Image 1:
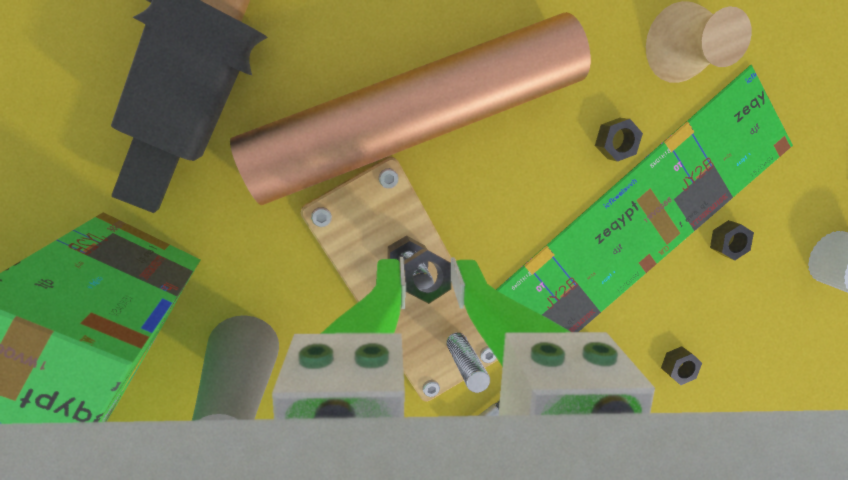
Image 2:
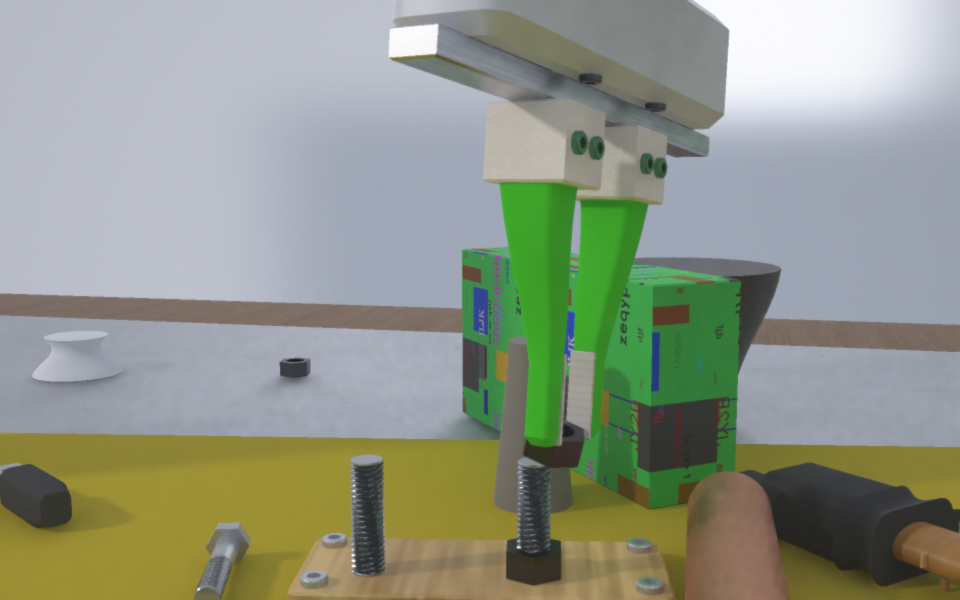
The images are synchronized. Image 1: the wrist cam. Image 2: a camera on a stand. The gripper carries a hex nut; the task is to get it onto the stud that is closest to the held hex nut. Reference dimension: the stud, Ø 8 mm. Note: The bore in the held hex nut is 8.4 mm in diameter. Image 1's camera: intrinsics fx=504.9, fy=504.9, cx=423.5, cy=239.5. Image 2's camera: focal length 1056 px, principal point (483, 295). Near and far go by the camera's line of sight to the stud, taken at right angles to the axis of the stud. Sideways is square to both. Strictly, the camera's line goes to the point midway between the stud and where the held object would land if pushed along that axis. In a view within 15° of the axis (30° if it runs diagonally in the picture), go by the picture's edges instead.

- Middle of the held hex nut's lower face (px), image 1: (423, 274)
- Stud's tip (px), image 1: (421, 285)
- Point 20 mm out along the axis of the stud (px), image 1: (436, 314)
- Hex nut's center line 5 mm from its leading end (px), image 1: (426, 276)
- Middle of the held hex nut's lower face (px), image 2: (550, 455)
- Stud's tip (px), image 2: (534, 461)
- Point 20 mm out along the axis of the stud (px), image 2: (534, 376)
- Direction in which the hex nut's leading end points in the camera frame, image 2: [-0.20, 0.94, 0.28]
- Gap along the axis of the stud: 2.0 mm
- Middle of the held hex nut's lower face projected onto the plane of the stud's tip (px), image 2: (550, 463)
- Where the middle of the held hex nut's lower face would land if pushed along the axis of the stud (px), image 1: (421, 272)
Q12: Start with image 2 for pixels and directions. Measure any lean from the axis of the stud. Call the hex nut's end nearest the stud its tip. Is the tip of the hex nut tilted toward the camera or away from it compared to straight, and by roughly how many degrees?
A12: Away from the camera, 8.3°
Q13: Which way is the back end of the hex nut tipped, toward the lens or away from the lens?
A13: Toward the lens
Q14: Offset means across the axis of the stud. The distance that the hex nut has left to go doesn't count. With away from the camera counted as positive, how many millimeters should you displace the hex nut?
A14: 2.0 mm
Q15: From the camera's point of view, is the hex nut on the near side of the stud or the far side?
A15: The near side.
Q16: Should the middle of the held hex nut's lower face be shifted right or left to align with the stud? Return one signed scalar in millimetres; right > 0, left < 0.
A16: -3.7
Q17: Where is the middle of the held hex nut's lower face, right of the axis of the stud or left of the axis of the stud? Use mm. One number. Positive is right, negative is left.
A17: 3.7
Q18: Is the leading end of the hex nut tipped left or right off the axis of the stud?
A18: Left
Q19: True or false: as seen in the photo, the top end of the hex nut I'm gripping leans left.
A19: False
